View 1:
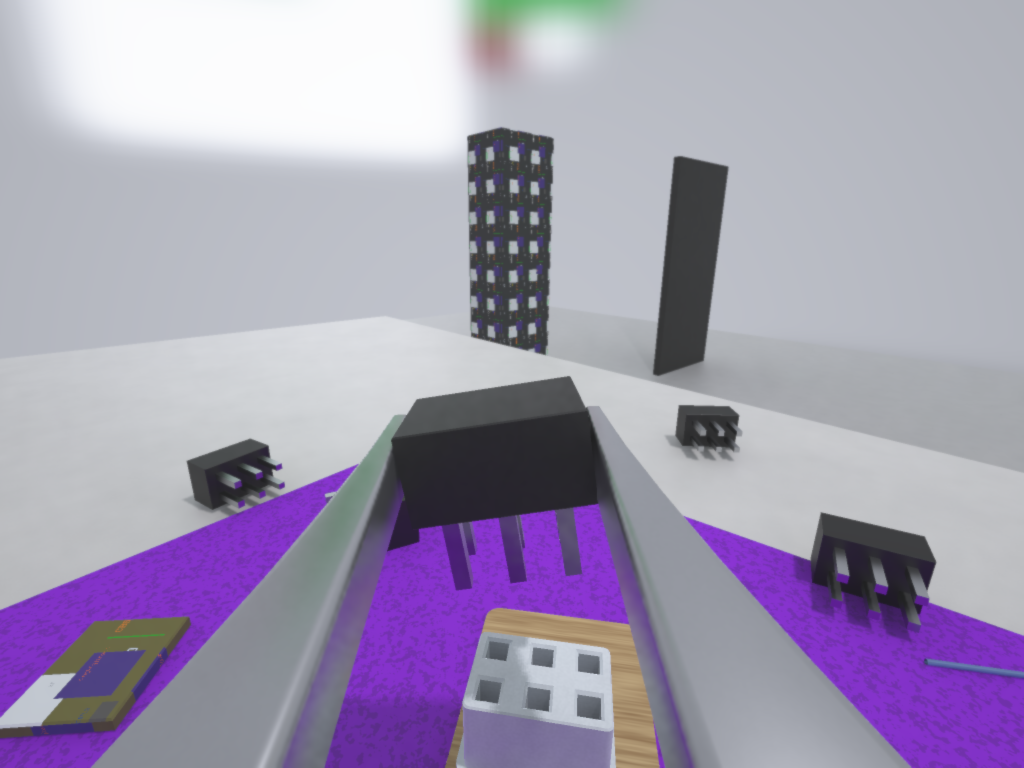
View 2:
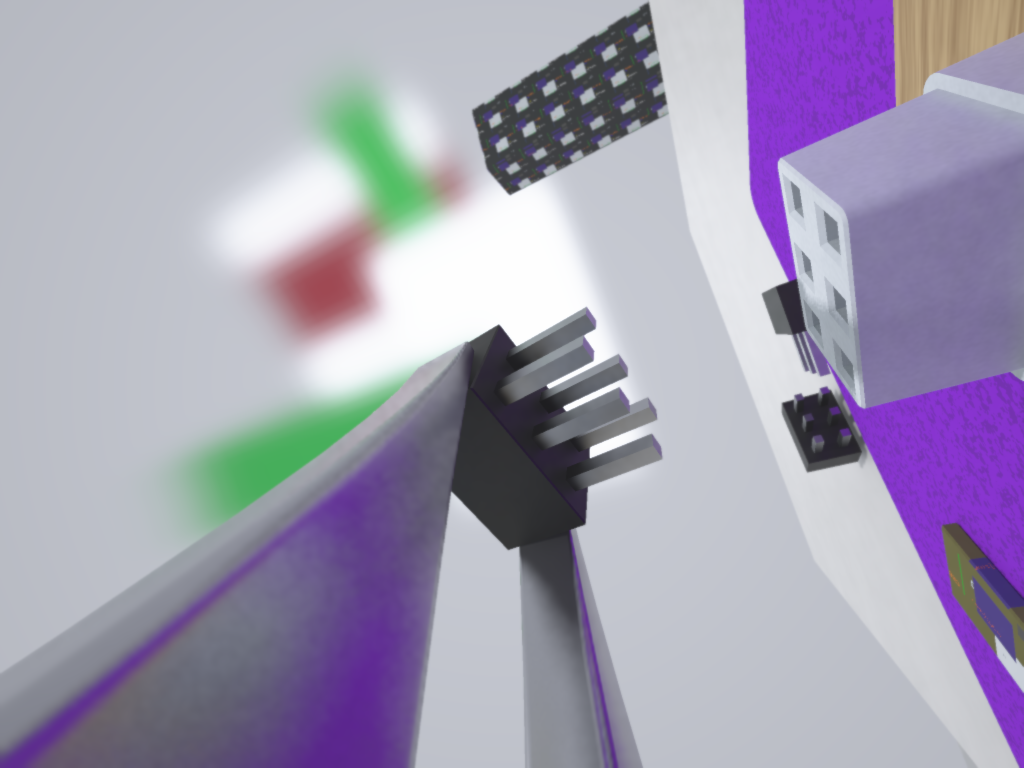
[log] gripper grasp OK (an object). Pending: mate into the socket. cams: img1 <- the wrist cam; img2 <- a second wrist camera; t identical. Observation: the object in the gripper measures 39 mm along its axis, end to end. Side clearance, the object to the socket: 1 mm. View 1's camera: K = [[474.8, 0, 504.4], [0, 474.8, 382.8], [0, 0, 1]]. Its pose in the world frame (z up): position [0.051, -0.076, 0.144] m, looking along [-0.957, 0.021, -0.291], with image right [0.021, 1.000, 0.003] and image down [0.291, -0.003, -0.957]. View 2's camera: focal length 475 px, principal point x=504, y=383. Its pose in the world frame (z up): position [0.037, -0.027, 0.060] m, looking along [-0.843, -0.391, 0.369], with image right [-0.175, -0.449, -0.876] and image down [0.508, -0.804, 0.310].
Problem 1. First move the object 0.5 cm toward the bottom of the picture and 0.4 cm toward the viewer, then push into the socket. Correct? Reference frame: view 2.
No. That move goes the wrong way. Swing the object's back end 7° toward the top of the picture and 6° toward the viewer, pivoting on its leading end. Twist it 9° clockwise, as seen from its back end. Shift the object 0.5 cm toward the top of the picture and 0.4 cm toward the viewer. Then guide it straight in.

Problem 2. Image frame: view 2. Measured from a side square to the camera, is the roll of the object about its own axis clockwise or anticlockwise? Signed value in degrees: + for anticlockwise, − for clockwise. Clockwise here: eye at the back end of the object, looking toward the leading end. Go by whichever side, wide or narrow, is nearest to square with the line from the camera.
-29

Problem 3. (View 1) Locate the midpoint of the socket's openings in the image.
x=540, y=674

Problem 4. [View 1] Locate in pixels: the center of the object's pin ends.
x=518, y=559

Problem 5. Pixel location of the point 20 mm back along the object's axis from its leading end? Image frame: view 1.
x=504, y=482

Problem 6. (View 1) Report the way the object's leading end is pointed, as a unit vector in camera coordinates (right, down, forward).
[0.16, 0.95, 0.26]

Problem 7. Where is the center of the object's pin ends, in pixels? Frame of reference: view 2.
x=624, y=381

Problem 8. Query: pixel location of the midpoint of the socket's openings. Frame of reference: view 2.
x=819, y=286

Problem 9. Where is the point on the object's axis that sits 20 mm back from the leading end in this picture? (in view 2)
x=536, y=422

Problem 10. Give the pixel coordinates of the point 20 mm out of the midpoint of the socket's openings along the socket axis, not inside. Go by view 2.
x=687, y=331

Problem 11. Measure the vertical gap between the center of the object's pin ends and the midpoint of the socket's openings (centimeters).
3.3

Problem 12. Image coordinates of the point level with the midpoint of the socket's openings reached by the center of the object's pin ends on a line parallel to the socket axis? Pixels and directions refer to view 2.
x=824, y=316

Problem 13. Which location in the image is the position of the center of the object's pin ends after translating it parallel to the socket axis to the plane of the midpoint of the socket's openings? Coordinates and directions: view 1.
x=516, y=671
